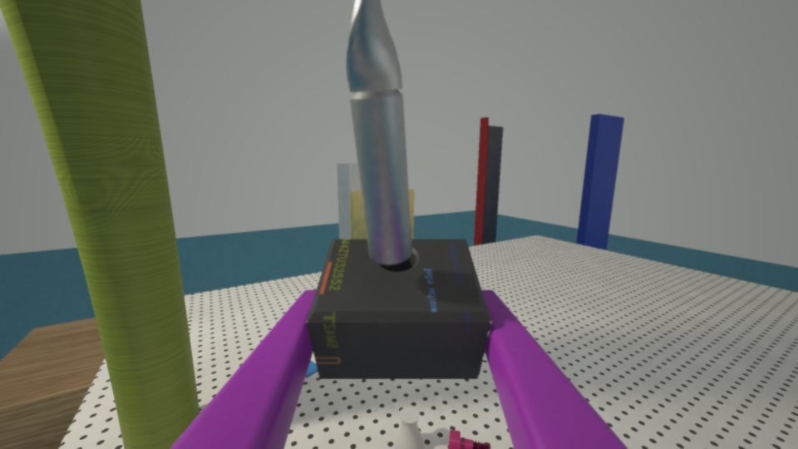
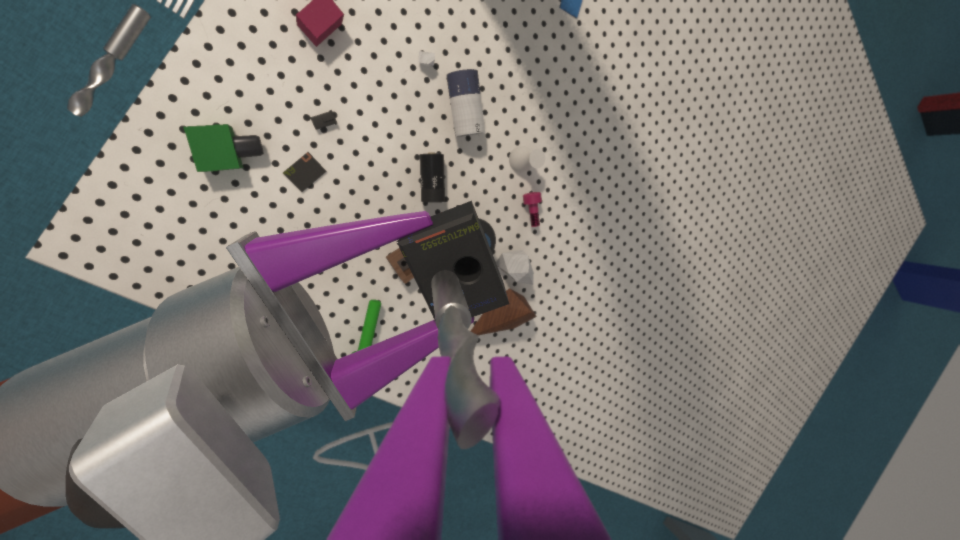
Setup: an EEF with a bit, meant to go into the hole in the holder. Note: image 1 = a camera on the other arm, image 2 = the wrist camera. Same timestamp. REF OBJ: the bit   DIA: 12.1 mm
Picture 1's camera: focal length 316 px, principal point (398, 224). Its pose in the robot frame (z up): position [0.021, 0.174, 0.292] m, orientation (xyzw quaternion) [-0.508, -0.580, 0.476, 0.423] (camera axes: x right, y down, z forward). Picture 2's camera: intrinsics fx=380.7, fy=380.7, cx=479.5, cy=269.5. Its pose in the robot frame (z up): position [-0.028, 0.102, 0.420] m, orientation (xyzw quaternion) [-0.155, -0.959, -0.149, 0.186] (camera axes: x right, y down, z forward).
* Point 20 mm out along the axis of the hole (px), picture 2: (468, 288)
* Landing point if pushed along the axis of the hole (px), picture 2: (445, 275)
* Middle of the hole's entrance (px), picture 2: (467, 270)
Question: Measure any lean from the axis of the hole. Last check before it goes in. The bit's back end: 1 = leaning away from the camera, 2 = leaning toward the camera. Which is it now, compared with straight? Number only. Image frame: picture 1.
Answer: 1
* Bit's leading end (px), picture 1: (391, 256)
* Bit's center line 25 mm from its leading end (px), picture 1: (383, 169)
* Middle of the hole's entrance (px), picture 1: (397, 257)
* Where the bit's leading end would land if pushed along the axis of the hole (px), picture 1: (391, 278)
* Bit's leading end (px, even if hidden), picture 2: (445, 282)
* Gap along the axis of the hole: 8.5 mm
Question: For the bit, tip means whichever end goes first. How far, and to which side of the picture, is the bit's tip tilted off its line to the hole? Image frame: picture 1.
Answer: 4° to the right
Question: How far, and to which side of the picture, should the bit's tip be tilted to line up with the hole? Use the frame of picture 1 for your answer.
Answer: 4° to the left
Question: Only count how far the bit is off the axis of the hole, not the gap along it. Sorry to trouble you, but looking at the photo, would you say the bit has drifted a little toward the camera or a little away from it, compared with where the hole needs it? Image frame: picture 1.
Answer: toward
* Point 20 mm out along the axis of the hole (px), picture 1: (397, 202)
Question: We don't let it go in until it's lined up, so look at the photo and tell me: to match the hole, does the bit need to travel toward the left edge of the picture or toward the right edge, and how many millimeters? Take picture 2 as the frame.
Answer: Toward the right edge, 10.1 mm
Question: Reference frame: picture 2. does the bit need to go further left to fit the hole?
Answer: no
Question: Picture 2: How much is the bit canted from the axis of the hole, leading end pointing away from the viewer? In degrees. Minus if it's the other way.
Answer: 7
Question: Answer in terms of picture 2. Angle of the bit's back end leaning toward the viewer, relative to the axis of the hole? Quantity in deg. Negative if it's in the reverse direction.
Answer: 7
